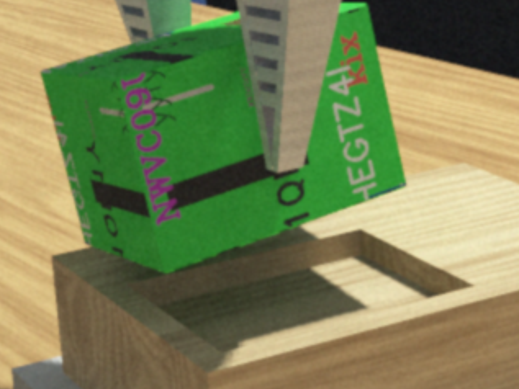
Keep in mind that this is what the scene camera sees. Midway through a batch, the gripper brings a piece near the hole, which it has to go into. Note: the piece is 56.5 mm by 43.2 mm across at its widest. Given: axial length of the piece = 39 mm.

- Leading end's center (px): [242, 217]
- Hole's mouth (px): [297, 285]
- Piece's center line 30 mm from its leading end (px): [209, 81]
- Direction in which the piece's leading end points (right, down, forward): [0.23, 0.95, 0.19]
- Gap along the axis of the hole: 11.3 mm
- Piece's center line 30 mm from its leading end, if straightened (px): [233, 79]
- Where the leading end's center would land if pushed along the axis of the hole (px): [245, 267]

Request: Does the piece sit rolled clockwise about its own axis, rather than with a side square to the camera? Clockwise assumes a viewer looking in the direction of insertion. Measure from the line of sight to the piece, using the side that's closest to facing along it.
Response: No

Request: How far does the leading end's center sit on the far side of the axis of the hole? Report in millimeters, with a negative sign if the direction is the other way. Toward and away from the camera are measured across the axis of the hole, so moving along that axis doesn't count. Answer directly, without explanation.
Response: 12.7

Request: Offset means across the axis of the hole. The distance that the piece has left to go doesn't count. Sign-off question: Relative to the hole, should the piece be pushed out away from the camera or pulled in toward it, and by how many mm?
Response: In toward the camera, 12.7 mm

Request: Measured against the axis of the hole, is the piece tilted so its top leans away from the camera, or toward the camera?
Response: Away

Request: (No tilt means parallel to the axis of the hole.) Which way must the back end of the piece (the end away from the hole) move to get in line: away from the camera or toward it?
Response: Toward it

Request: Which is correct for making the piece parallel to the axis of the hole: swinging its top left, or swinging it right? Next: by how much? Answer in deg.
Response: Right, 9.5°

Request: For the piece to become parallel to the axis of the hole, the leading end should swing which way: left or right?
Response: Left
